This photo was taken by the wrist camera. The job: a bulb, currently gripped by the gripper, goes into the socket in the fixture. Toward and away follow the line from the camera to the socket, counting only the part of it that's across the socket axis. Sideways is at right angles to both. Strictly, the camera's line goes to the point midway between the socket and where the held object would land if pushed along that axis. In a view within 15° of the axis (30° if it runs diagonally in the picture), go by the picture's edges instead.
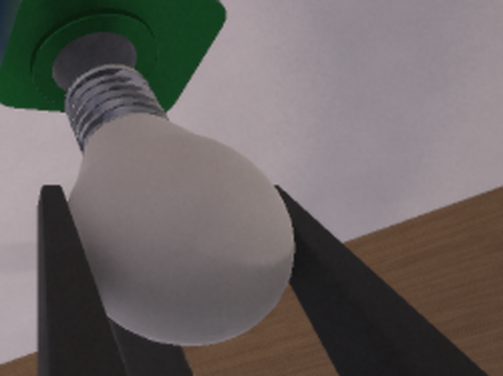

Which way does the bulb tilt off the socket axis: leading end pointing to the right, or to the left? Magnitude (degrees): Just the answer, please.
3° left
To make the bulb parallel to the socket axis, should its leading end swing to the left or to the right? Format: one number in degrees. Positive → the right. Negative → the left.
+3
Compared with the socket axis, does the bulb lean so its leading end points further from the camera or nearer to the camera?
Further
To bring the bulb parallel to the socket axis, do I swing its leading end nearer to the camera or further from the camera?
Nearer
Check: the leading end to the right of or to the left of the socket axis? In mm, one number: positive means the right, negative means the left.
-0.1
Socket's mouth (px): [94, 65]
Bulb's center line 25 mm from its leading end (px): [129, 148]
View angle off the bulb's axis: 40°
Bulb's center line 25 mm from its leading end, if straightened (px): [126, 156]
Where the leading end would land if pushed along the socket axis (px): [93, 65]
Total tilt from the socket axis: 7°
